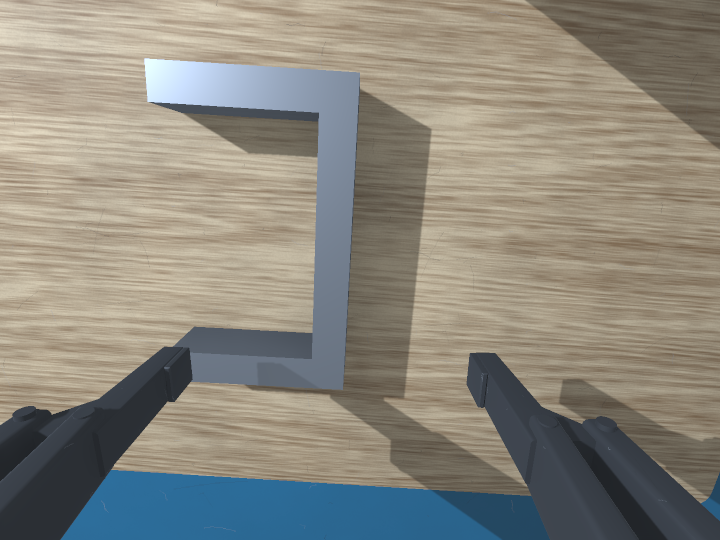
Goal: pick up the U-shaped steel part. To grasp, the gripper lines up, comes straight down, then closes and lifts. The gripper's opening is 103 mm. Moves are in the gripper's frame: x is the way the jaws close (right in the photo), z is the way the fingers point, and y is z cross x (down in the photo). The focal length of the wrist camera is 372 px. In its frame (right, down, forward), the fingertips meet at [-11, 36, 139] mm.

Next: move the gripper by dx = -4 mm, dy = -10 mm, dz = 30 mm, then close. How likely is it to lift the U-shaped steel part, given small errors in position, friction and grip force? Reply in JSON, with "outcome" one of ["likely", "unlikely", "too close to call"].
{"outcome": "too close to call"}

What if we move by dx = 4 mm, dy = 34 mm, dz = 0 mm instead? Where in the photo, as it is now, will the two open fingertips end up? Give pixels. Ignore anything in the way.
[211, 440] and [470, 444]

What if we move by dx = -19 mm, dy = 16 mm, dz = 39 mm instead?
[190, 353] and [403, 356]
